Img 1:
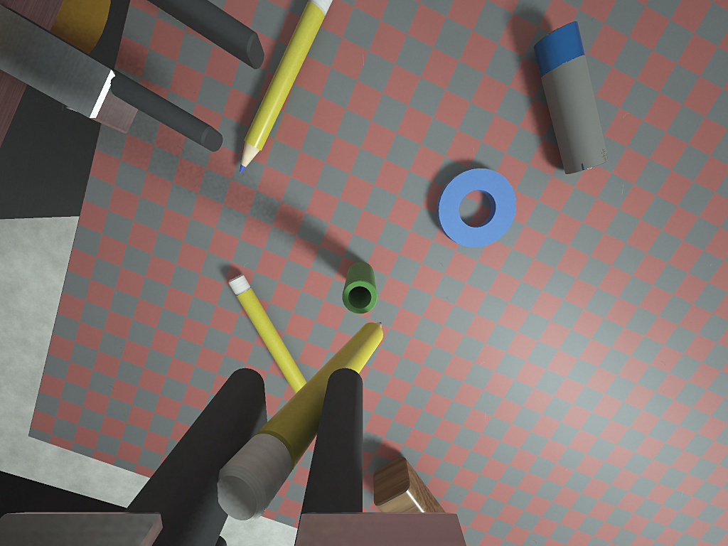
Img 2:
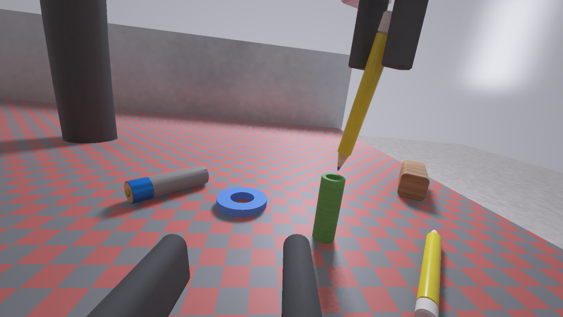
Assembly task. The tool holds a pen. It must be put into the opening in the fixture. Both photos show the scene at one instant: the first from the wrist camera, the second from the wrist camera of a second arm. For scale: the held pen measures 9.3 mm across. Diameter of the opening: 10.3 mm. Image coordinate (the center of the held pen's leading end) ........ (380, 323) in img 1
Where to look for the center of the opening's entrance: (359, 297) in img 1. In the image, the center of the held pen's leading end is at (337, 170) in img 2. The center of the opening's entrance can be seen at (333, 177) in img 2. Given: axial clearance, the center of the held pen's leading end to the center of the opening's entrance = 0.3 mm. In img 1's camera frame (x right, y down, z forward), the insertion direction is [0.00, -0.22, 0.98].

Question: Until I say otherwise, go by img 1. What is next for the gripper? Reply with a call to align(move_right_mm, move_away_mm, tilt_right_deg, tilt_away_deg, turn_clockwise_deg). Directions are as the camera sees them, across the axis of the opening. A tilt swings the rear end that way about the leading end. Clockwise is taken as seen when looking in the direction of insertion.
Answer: align(-8.6, -12.5, 16, 6, 0)
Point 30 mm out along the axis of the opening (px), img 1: (358, 323)
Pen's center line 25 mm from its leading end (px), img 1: (365, 341)
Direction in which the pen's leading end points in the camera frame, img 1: [0.28, -0.12, 0.95]
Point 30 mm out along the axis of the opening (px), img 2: (341, 131)
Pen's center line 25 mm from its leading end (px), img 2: (348, 139)
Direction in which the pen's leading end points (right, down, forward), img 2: [-0.16, 0.81, 0.56]
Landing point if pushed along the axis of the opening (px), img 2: (337, 170)
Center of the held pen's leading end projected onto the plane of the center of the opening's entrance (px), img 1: (380, 322)
